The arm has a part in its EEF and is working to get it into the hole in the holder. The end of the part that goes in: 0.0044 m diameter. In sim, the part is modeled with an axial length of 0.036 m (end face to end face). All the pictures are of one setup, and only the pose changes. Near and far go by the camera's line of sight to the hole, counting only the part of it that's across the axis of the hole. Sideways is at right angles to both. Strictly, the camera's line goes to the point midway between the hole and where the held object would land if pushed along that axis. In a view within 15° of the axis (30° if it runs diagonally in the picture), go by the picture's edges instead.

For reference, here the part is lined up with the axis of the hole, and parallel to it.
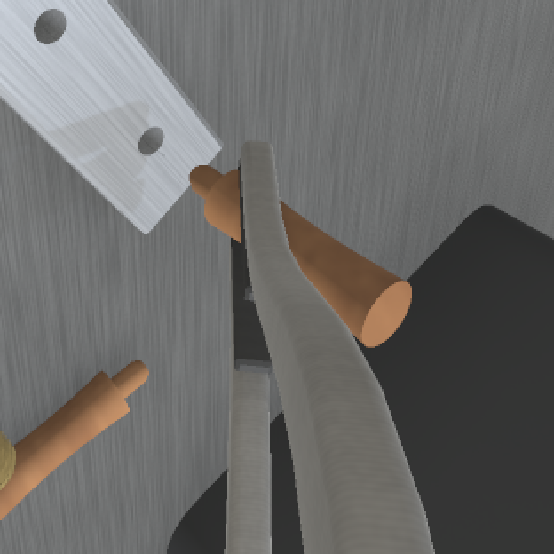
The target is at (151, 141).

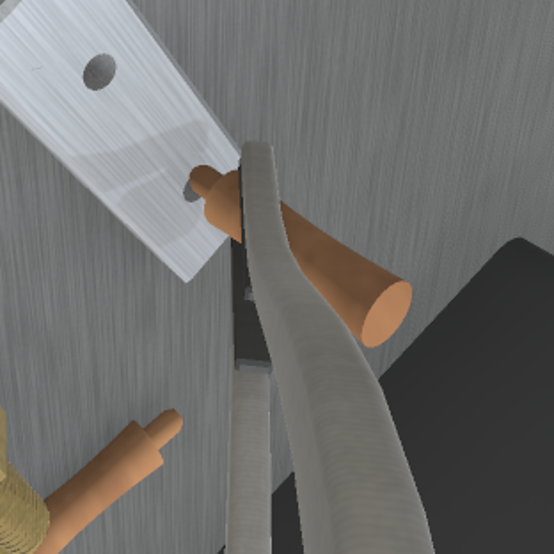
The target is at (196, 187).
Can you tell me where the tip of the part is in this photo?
(196, 174)

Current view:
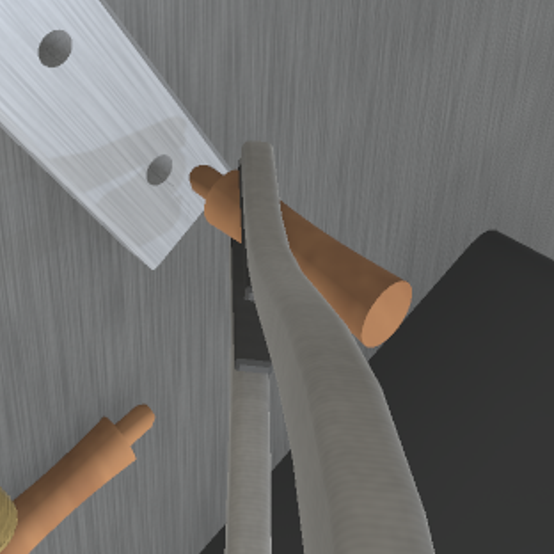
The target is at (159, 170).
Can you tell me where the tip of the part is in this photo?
(196, 174)

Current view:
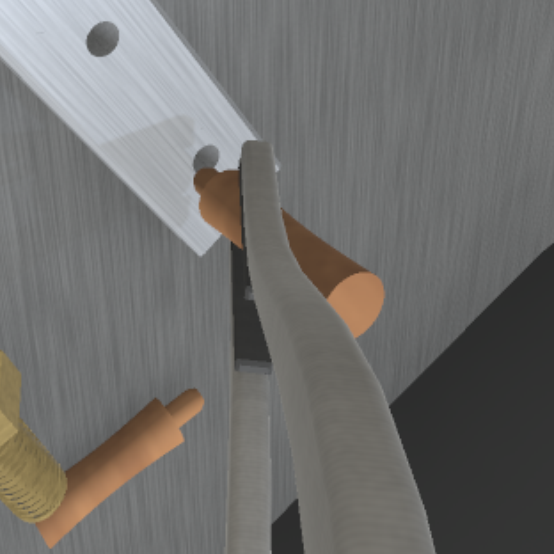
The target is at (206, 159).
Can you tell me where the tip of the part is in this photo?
(202, 177)

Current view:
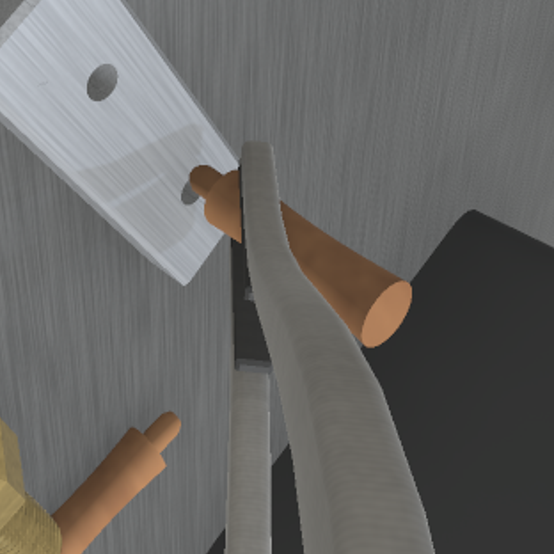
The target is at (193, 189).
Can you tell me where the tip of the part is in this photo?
(196, 174)

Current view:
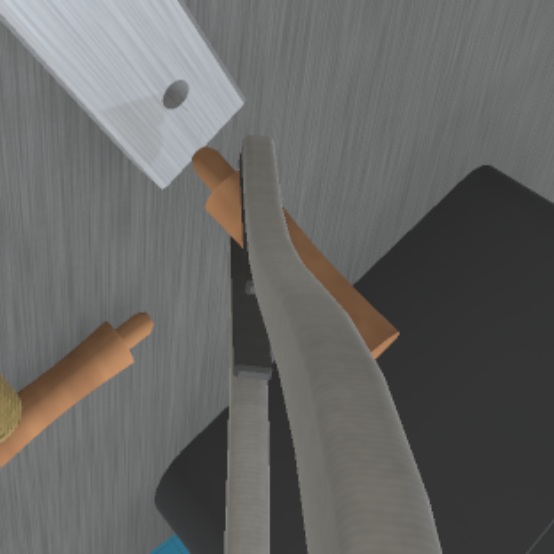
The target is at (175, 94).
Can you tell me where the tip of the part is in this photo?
(199, 153)

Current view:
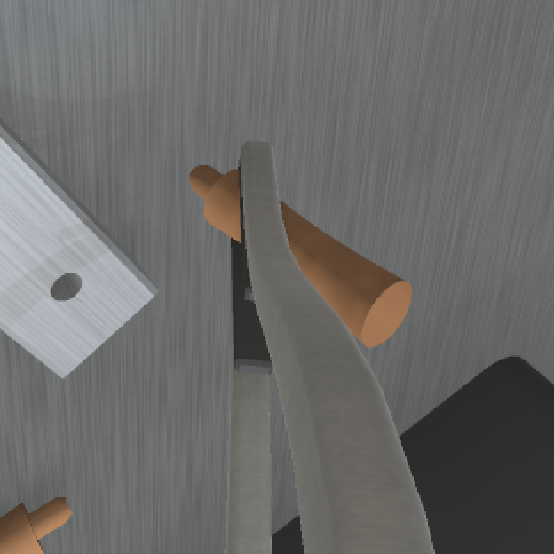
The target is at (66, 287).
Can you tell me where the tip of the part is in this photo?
(196, 174)

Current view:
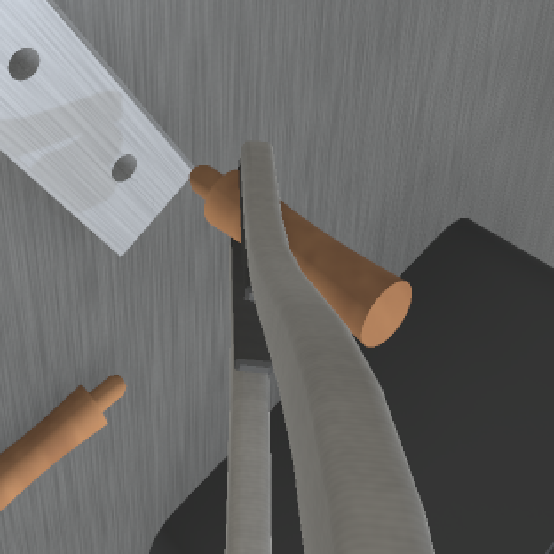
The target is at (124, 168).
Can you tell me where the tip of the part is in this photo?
(196, 174)
